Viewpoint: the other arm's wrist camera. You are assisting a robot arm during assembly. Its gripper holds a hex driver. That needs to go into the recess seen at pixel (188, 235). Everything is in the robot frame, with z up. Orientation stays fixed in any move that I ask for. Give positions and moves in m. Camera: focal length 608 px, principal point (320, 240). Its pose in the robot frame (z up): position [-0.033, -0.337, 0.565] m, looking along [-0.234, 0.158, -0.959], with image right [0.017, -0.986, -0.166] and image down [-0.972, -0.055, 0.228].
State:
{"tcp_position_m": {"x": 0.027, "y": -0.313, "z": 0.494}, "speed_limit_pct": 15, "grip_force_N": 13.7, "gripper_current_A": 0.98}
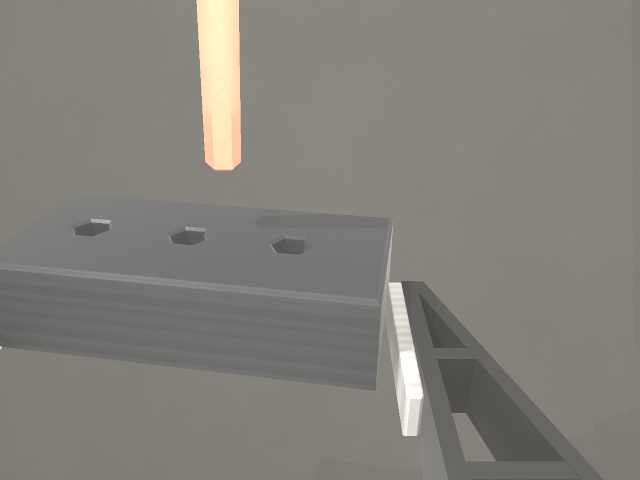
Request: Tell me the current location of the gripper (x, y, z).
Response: {"x": 0.027, "y": -0.313, "z": 0.494}
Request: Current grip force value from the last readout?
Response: 13.7 N
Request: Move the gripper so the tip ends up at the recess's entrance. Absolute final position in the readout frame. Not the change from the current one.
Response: {"x": 0.015, "y": -0.307, "z": 0.496}
